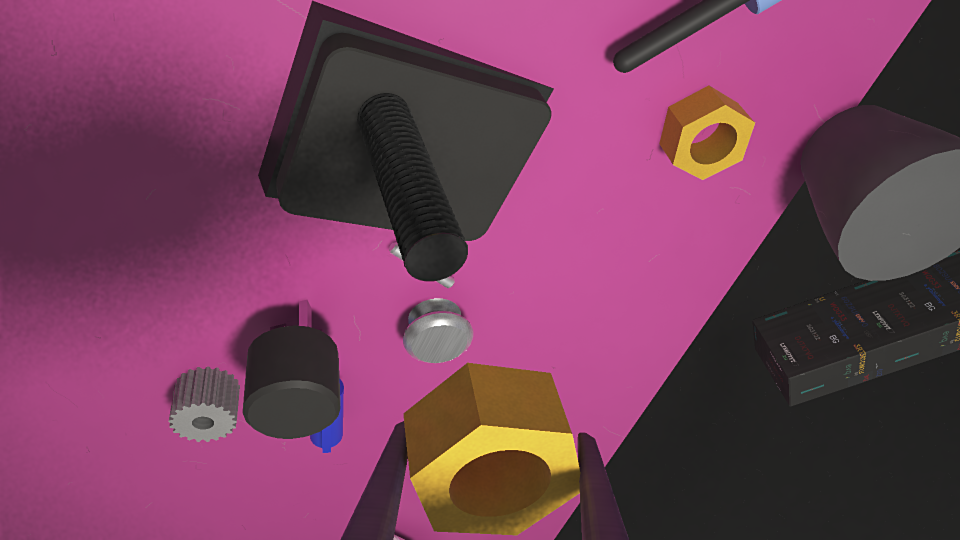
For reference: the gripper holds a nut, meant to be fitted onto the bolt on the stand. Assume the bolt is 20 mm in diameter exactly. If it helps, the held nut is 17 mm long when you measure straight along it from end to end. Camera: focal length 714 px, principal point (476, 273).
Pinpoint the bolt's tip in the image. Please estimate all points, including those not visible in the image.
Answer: (437, 259)
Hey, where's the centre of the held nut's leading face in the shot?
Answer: (485, 420)
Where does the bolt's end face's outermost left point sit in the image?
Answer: (408, 270)
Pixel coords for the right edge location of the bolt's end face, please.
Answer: (466, 249)
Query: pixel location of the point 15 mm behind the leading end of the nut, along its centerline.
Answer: (498, 476)
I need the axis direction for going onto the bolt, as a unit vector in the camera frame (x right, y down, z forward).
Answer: [-0.29, -0.69, 0.66]
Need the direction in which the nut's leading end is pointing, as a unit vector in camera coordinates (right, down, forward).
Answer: [-0.16, -0.58, 0.80]
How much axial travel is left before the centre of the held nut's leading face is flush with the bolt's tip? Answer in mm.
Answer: 65.5 mm
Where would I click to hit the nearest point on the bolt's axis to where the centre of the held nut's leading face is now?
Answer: (508, 449)
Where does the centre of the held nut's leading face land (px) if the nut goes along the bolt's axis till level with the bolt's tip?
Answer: (415, 225)
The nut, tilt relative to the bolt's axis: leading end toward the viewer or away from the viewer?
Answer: Away
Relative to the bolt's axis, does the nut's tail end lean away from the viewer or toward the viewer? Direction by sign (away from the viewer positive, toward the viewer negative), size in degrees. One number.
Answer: -11.3
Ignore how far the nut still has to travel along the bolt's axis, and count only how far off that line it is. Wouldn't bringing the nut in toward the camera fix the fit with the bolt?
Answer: No
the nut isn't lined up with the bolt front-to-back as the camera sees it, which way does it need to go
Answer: back, away from the camera
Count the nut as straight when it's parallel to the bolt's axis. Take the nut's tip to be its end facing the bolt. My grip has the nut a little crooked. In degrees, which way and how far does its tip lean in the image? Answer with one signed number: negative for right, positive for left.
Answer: -5.2°
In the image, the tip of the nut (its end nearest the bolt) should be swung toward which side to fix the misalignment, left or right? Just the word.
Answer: left
